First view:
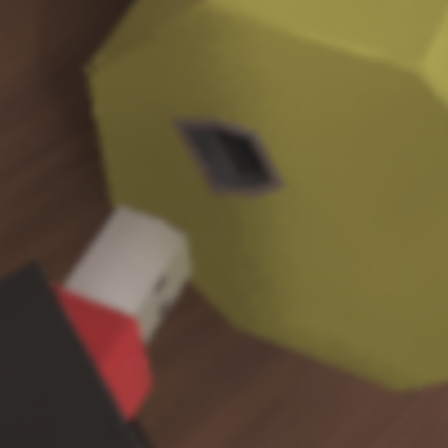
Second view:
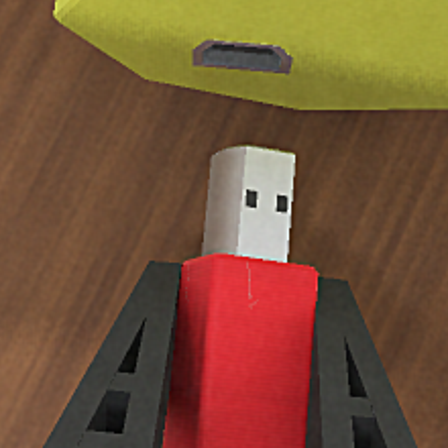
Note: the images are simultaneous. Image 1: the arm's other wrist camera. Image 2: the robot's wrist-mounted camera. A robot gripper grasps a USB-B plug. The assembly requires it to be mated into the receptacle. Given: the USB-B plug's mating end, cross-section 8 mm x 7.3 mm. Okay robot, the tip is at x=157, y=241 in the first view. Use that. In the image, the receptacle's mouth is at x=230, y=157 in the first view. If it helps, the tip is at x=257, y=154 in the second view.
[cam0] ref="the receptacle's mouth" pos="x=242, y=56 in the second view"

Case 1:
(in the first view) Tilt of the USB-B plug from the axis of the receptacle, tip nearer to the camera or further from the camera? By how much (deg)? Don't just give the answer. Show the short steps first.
Tip at x=157, y=241
10 mm back along its center line: x=107, y=316
If it were straight, that would be at x=107, y=316
The difference has a component of 0.0 px further from the camera
At about 4.76 px/mm, that's 0.0 / 4.76 = 0.0 mm
Its back end leans asin(0.0 / 10) = 0° that way
Final answer: 0°

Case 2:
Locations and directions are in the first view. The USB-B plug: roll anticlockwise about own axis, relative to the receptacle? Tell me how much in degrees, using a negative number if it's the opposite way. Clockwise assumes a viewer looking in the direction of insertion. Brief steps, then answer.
Across its tip, its midline runs from x=126, y=230 to x=189, y=252
Matched to the receptacle, that would run from x=129, y=238 to x=186, y=243
So it's rolled about 21° clockwise
Final answer: -21

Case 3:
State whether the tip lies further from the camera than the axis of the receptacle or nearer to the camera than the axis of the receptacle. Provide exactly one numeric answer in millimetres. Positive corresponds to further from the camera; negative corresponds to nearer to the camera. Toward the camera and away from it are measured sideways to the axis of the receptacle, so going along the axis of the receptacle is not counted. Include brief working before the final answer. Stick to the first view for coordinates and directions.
The first view: tip at x=157, y=241, receptacle at x=230, y=157
The second view: tip at x=257, y=154, receptacle at x=242, y=56
Let g be the gap along the axis, d the offset away from the first view's camera, and s the offset to the right in the first view
s ≈ -1.6 mm
In the first view it looks 10.8 mm out along the axis: 0.83 g + 0.56 d = 10.8
In the second view it looks 2.7 mm across the axis (right is positive): 0.69 d + 0.73 s = 2.7
Solving: g = 9.2 mm, d = 5.6 mm
Final answer: 5.6

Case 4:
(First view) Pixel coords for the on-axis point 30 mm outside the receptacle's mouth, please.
x=77, y=391

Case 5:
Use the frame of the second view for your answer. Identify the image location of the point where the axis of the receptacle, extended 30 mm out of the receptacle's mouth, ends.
x=216, y=342

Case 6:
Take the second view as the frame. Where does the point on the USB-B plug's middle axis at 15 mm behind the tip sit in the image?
x=245, y=292

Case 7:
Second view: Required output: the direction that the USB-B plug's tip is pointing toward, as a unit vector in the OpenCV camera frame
[0.10, -0.97, 0.23]

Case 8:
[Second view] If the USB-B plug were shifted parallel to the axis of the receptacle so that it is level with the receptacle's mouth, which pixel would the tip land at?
x=265, y=72

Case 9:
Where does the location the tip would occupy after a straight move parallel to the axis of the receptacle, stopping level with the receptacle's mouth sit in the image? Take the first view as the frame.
x=200, y=175
